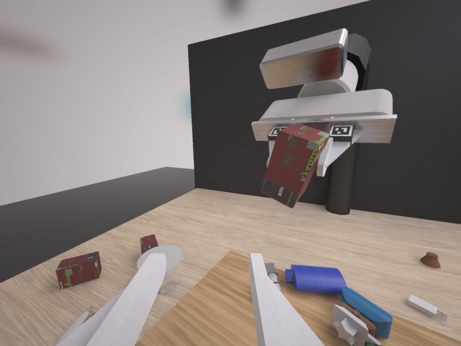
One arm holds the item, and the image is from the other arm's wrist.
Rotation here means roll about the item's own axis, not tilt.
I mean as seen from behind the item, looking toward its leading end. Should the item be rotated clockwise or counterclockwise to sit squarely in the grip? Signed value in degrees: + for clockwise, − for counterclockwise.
18.3

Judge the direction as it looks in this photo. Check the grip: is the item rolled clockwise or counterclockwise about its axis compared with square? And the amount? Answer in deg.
18.3° clockwise
